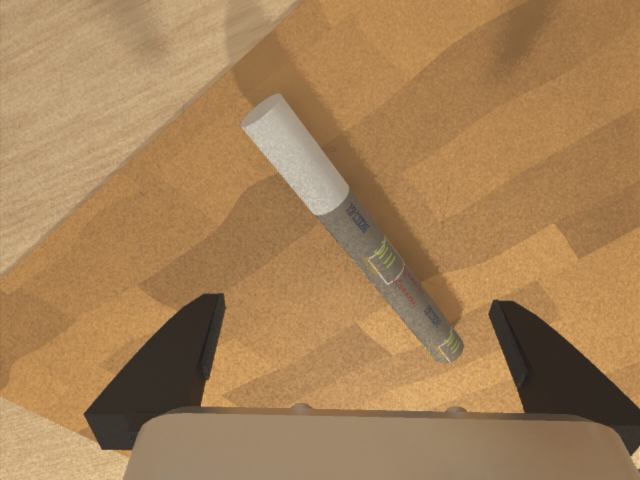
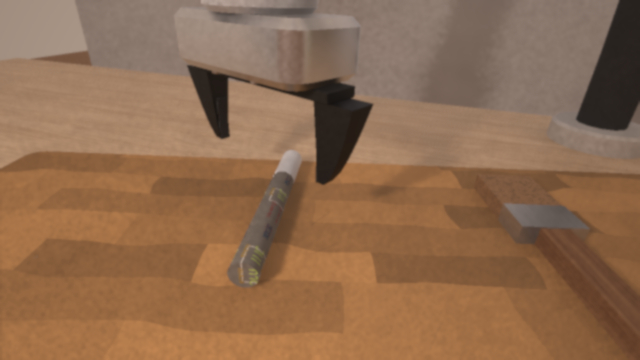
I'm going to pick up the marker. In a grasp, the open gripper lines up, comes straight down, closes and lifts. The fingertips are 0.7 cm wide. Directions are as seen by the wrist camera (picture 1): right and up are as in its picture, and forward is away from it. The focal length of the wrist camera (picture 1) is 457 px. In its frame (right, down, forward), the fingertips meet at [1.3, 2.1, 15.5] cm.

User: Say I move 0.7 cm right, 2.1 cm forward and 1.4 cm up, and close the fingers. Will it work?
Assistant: No.

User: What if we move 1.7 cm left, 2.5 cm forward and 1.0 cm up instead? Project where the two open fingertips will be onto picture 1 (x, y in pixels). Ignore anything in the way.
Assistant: [195, 265] and [424, 270]

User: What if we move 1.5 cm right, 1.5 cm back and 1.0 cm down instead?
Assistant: [264, 339] and [558, 346]

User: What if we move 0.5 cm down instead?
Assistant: [225, 314] and [490, 321]

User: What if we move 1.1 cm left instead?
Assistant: [193, 300] and [458, 306]

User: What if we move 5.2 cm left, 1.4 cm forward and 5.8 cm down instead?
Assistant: [93, 451] and [336, 456]

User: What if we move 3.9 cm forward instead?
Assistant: [244, 288] and [456, 293]

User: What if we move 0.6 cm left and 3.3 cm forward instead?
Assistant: [226, 289] and [444, 294]
